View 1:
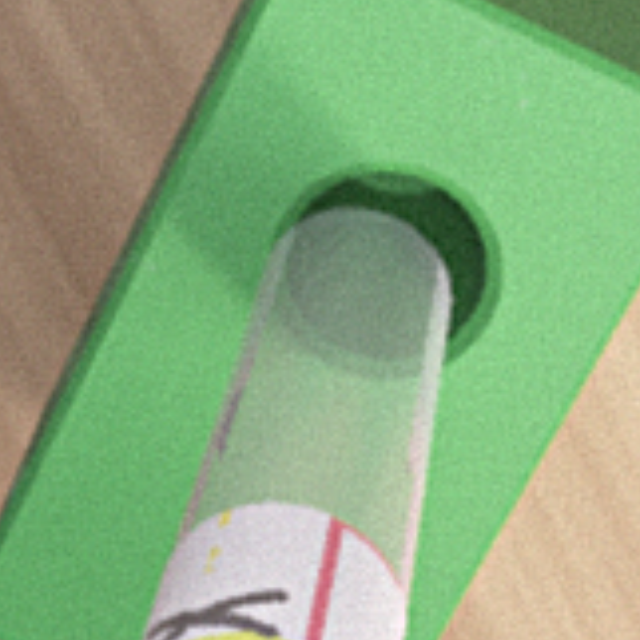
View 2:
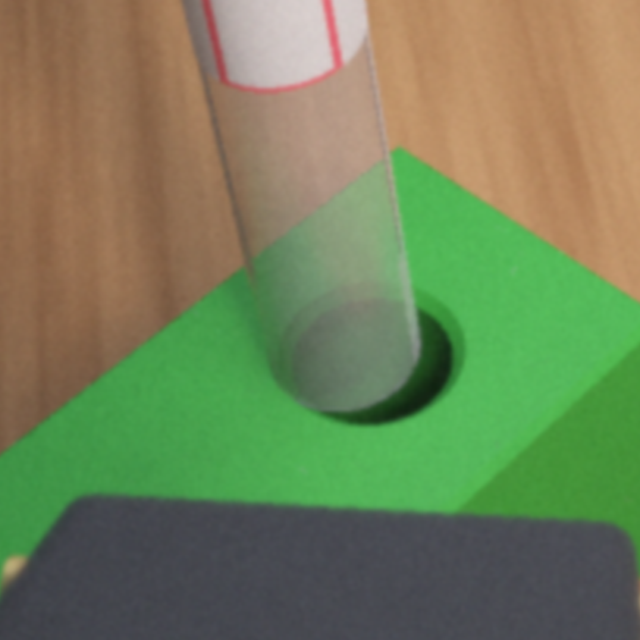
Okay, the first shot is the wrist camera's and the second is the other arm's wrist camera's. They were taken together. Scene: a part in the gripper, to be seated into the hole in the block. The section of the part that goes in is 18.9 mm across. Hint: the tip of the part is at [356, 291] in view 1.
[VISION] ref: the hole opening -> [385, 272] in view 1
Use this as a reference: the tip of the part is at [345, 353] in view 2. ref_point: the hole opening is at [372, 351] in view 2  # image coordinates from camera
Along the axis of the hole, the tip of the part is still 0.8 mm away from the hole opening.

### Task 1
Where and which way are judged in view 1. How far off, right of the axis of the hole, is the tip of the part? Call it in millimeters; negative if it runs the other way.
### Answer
-2.7

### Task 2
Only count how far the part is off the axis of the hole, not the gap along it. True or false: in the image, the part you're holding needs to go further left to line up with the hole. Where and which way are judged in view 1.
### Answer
False

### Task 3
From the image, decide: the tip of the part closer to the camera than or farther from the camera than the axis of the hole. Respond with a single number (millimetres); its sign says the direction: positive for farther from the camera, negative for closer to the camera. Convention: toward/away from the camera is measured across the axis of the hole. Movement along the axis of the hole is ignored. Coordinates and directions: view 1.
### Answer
2.1

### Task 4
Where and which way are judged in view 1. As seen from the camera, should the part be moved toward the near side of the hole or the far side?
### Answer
near

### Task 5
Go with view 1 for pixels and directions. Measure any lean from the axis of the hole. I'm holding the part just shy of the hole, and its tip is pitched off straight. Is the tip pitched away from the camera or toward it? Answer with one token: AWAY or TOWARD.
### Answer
TOWARD

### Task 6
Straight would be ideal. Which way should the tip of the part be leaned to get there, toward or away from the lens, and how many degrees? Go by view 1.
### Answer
Away from the lens, 4°

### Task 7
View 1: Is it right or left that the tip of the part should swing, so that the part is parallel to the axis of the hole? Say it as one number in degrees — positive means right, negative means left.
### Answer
-2
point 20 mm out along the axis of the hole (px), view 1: [376, 353]
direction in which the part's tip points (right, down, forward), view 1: [0.09, -0.38, 0.92]
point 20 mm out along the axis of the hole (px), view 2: [363, 242]
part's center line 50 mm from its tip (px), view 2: [288, 74]
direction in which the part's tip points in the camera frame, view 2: [0.06, 0.72, 0.69]
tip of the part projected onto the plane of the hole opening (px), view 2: [345, 357]
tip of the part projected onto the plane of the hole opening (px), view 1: [356, 288]
